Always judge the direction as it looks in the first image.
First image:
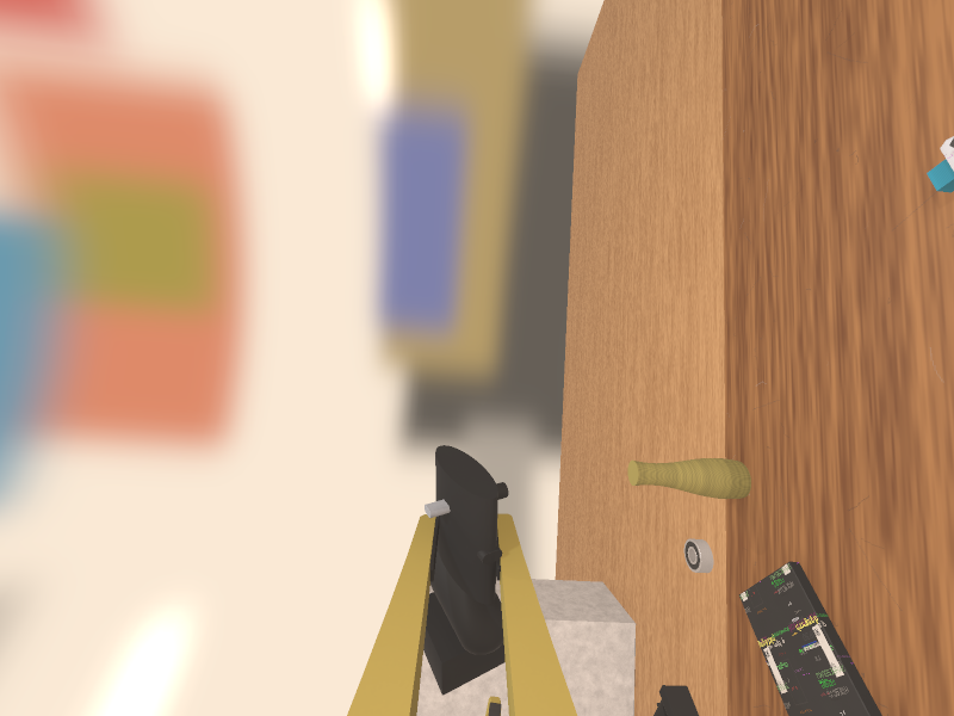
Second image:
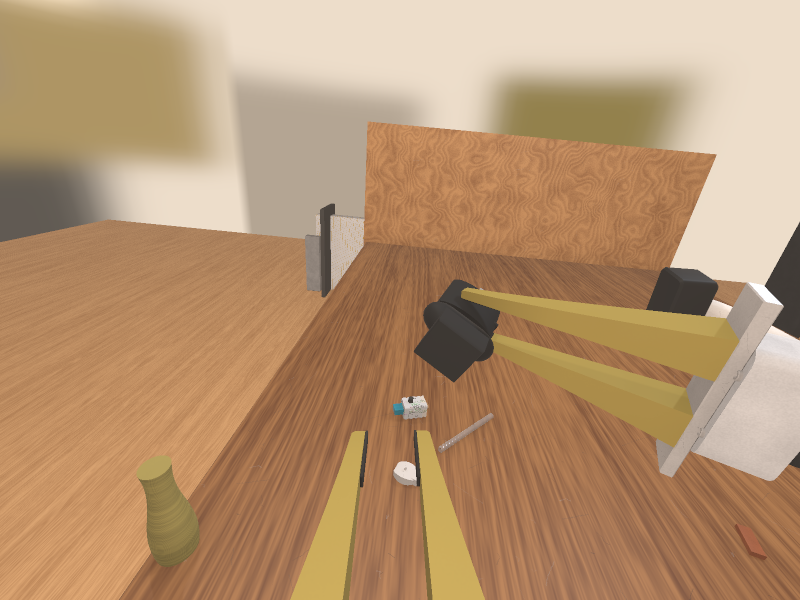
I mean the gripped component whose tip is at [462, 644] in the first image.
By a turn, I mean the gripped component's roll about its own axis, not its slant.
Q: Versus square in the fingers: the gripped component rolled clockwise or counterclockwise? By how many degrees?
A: Counterclockwise, 27°
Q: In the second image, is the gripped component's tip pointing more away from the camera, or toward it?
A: Toward
